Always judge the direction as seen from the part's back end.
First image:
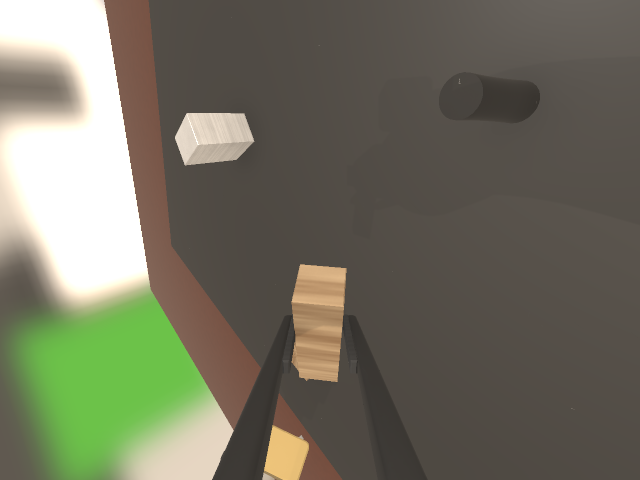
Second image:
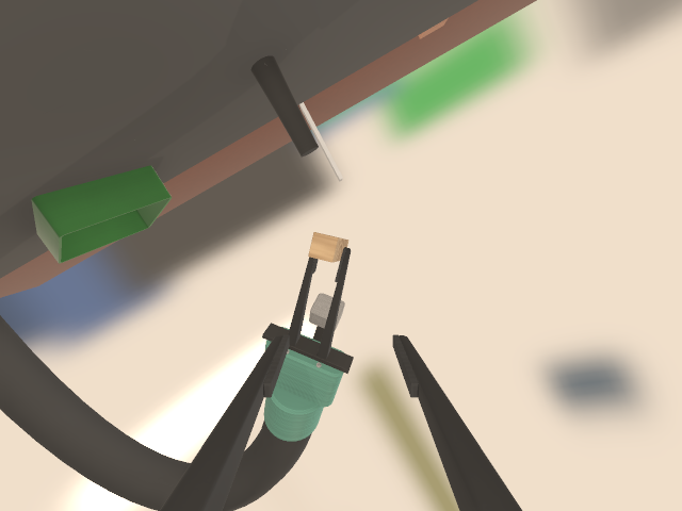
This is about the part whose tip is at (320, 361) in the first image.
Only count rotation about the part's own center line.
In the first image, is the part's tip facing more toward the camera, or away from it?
away

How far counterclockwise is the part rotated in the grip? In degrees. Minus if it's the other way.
-7
